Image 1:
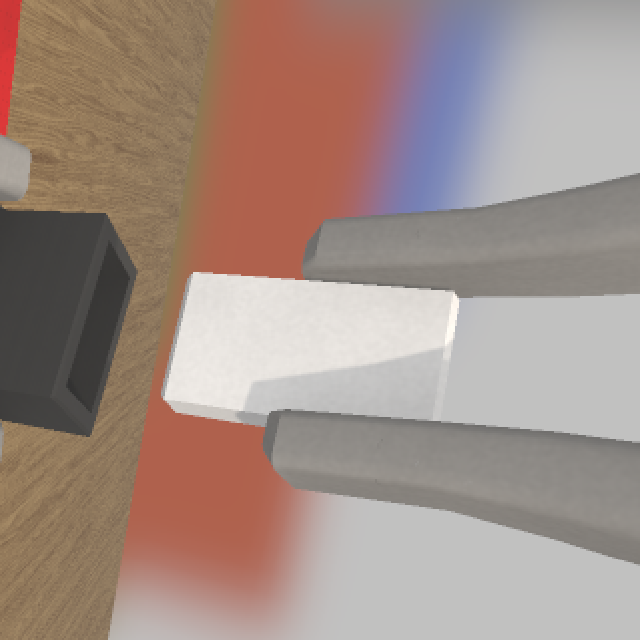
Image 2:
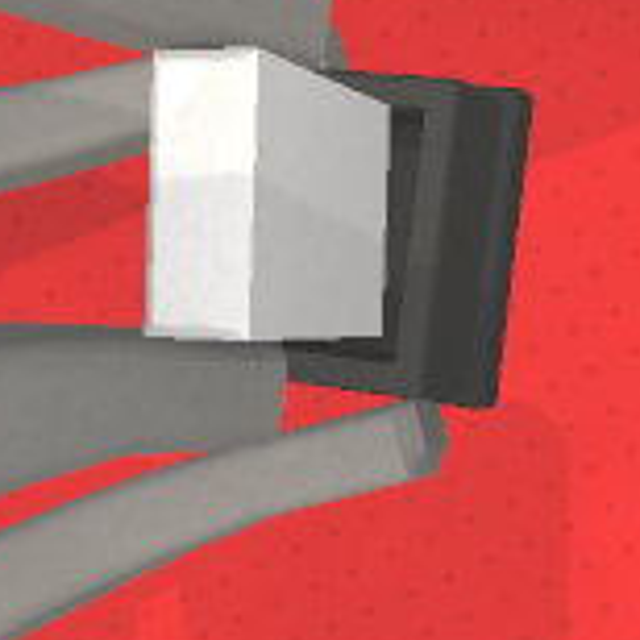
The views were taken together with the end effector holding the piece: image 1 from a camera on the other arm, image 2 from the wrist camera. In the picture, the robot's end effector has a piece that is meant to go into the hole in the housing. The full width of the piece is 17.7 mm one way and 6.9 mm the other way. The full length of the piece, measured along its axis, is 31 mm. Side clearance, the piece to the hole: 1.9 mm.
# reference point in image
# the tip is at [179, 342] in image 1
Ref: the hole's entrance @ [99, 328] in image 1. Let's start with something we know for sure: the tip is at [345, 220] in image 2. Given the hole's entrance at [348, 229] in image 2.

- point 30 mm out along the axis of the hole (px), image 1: [335, 355]
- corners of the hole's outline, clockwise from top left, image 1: [108, 240], [129, 278], [90, 414], [65, 386]
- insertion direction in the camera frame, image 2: [0.37, 0.01, 0.93]
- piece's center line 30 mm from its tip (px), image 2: [202, 194]
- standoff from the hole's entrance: 10.4 mm
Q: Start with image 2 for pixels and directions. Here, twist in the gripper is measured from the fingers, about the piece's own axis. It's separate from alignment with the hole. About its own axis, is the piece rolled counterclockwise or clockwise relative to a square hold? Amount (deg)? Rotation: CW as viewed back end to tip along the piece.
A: counterclockwise, 5.0 degrees
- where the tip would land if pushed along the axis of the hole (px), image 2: [381, 227]
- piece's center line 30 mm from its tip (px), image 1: [435, 373]
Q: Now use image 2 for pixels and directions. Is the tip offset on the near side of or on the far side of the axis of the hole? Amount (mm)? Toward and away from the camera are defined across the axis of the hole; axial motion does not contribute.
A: near side, 2.8 mm
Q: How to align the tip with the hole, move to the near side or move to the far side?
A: far side
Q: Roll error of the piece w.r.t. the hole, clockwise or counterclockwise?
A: counterclockwise
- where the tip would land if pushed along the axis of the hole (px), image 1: [106, 334]
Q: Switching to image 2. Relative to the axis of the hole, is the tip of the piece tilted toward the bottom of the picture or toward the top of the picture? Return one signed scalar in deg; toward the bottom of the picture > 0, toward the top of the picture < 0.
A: 0.0
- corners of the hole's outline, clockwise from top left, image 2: [303, 97], [425, 107], [394, 364], [274, 347]
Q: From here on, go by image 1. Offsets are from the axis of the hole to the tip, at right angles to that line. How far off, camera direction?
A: 2.8 mm too far from the camera.
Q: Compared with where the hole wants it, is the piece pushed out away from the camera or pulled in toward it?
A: Pushed out
